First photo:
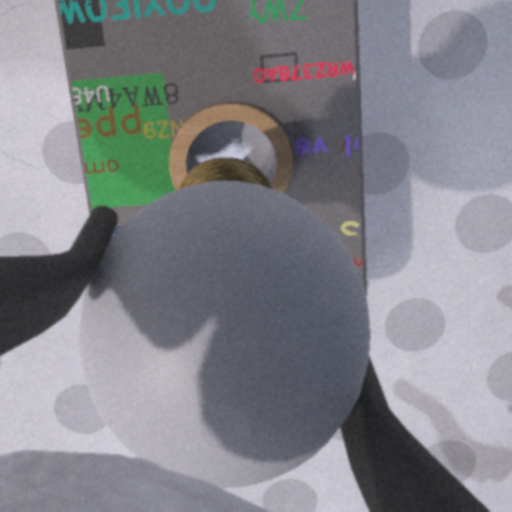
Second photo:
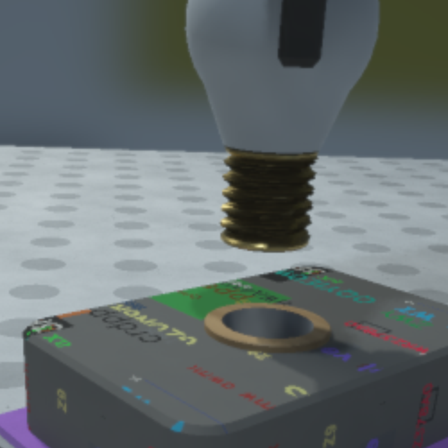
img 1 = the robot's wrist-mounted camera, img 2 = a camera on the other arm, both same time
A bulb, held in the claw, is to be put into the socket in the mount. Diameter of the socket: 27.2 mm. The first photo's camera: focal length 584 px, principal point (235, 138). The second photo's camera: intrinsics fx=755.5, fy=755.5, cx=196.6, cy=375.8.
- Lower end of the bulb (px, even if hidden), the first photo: (225, 201)
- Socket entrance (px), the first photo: (231, 164)
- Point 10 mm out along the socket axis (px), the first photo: (231, 175)
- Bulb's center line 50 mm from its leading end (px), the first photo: (225, 305)
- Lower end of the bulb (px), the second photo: (264, 241)
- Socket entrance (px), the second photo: (267, 322)
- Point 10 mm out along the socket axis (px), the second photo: (270, 289)
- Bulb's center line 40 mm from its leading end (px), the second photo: (276, 89)
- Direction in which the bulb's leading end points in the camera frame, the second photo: [-0.04, 0.91, 0.41]
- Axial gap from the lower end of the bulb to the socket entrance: 24.0 mm
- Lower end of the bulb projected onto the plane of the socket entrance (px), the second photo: (257, 322)
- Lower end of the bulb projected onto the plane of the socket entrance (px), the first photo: (226, 172)

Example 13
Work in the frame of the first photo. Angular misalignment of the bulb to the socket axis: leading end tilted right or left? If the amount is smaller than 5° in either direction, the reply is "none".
none

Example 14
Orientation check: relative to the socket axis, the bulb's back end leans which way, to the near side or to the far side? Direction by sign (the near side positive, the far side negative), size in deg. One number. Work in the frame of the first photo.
-0.5

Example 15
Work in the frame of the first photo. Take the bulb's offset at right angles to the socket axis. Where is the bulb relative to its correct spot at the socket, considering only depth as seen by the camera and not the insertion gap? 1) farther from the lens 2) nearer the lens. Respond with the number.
1

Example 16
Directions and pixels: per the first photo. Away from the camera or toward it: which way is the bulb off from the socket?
away
